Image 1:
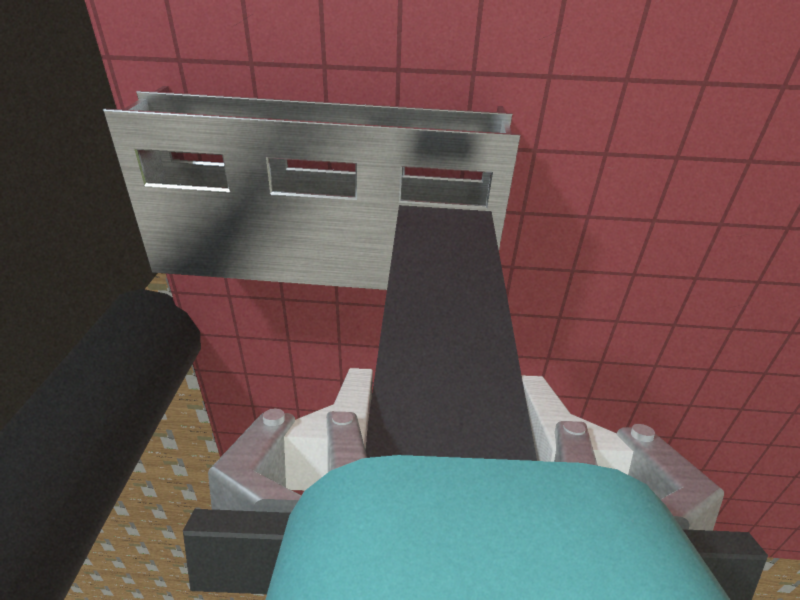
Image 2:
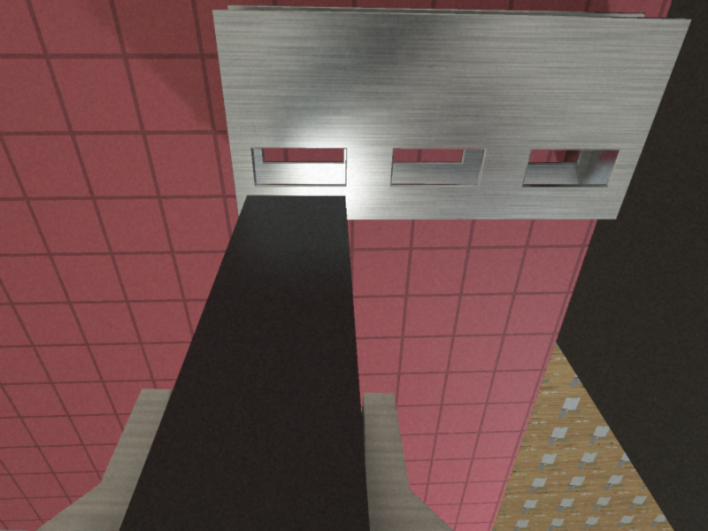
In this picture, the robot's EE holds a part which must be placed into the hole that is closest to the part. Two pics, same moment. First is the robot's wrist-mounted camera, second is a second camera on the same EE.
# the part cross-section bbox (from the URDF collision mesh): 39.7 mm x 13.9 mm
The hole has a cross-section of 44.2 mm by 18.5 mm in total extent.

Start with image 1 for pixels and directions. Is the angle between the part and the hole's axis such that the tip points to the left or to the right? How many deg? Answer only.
left, 0.3°
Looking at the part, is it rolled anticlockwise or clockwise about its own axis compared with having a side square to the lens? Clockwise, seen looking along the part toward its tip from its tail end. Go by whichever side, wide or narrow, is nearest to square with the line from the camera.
clockwise
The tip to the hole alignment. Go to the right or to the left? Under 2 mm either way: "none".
none
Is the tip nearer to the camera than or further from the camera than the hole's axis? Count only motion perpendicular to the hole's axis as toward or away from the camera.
nearer
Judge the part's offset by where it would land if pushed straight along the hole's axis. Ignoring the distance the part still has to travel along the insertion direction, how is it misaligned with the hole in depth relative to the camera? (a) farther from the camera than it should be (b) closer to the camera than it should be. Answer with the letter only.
b
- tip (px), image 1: (443, 222)
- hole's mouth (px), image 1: (444, 187)
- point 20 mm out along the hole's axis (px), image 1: (444, 205)
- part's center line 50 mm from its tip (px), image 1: (444, 289)
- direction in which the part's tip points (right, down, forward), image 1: [0.07, -0.59, 0.80]
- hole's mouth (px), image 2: (300, 167)
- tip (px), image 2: (297, 210)
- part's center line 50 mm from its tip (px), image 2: (287, 279)
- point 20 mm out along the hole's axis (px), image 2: (297, 183)
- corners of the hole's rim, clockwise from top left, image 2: (252, 149), (345, 149), (345, 185), (256, 185)
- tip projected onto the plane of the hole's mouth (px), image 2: (302, 172)
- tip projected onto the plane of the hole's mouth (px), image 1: (443, 182)
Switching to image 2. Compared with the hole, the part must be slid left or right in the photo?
Left
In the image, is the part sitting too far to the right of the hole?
Yes
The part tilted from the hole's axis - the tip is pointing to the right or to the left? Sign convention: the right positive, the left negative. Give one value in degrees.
0.3
